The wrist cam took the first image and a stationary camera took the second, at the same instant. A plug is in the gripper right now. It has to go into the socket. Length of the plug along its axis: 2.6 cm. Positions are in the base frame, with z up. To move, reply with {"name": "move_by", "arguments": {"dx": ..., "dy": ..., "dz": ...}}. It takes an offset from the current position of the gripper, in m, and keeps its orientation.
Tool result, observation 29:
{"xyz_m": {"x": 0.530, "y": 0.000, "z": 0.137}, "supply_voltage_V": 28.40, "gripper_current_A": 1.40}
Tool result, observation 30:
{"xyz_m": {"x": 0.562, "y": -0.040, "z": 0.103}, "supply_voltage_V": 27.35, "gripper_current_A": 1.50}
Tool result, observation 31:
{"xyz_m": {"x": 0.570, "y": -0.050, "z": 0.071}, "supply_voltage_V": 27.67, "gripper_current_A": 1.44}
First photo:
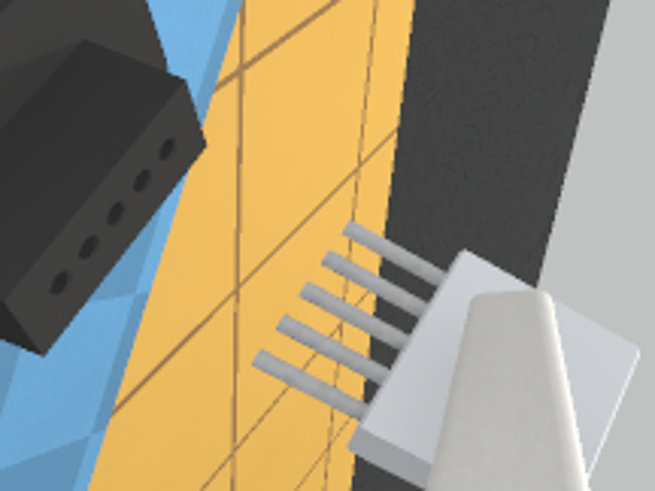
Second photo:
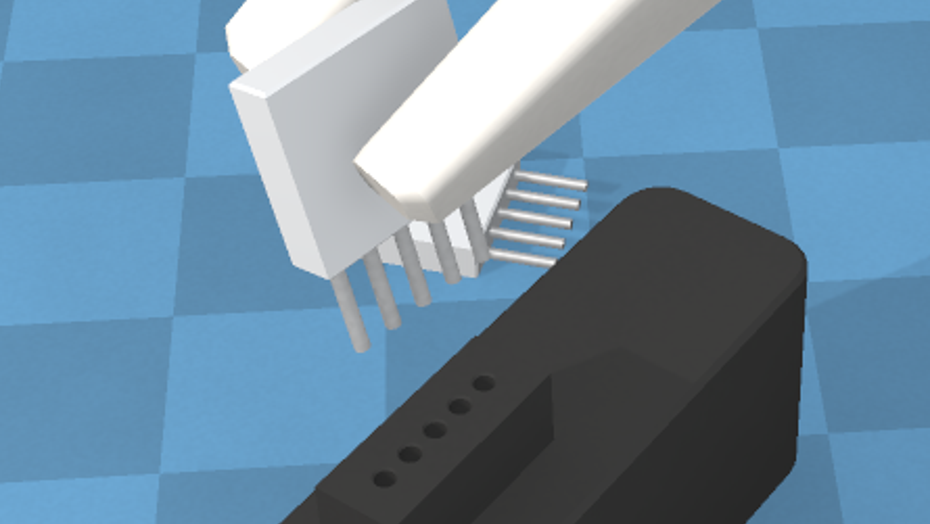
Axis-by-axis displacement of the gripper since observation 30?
{"x": 0.008, "y": -0.010, "z": -0.032}
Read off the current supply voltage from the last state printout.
27.67 V
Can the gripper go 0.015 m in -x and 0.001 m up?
{"name": "move_by", "arguments": {"dx": -0.015, "dy": 0.000, "dz": 0.001}}
